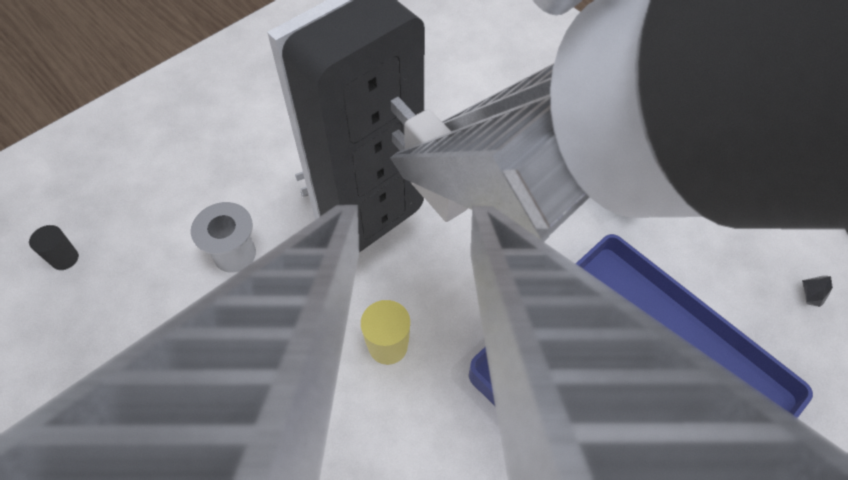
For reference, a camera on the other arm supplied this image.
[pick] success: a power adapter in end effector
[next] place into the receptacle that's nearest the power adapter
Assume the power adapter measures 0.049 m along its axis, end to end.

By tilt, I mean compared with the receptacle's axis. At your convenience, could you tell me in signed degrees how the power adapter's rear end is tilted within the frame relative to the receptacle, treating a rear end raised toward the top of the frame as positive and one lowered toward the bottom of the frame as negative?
-5°

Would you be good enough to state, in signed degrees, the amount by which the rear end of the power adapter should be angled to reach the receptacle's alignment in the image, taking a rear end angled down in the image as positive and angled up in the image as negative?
-5°
